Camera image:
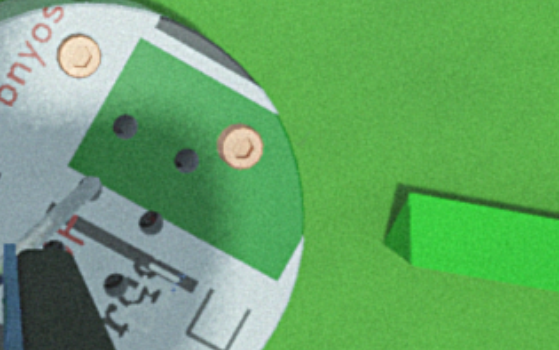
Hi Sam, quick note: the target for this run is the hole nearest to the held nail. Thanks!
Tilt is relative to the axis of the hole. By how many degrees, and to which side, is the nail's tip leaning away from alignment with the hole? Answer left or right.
25 degrees, right
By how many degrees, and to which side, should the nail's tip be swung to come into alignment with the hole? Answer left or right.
25 degrees, left
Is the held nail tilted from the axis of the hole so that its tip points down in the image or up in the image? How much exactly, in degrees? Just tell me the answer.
up, 1°
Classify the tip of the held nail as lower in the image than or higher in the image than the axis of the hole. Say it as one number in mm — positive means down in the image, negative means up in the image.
-2.4
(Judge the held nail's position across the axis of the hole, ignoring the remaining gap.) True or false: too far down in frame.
False
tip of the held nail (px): (98, 178)
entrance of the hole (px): (89, 189)
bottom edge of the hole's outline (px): (89, 202)
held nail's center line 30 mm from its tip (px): (36, 237)
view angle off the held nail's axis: 21°
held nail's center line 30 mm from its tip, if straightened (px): (140, 236)
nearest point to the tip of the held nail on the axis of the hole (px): (93, 194)
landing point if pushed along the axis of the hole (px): (94, 173)
